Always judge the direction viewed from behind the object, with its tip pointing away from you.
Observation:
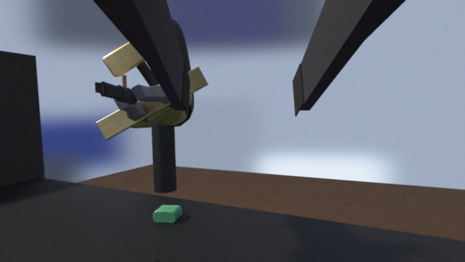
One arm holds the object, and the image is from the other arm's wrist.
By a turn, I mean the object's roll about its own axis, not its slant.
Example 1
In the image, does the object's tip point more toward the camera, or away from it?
Toward
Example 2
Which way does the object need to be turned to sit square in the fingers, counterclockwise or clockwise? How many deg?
Clockwise, 27°
